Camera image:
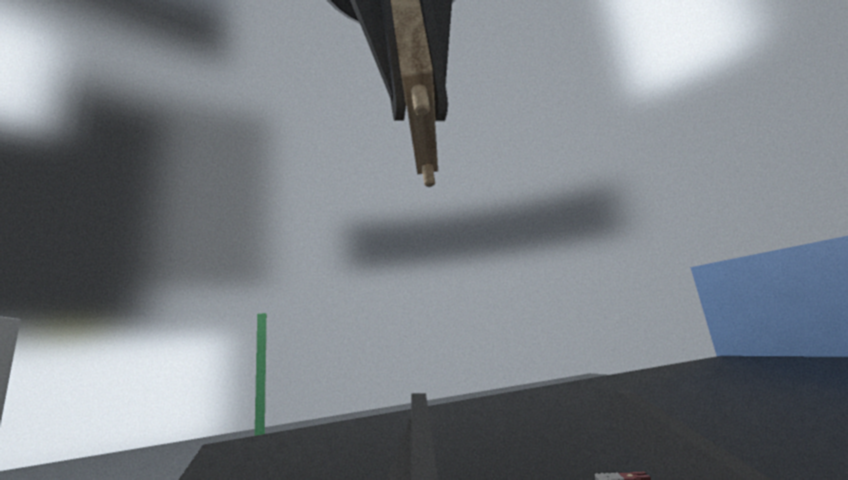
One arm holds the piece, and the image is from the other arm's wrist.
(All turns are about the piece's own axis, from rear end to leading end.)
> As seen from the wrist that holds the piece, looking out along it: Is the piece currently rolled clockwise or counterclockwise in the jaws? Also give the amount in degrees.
clockwise, 14 degrees
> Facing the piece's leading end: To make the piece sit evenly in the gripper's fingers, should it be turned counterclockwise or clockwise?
clockwise
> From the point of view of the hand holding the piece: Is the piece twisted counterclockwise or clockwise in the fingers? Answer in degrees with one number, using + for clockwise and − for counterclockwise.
14
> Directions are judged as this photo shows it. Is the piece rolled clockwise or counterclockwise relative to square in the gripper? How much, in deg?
counterclockwise, 14 degrees
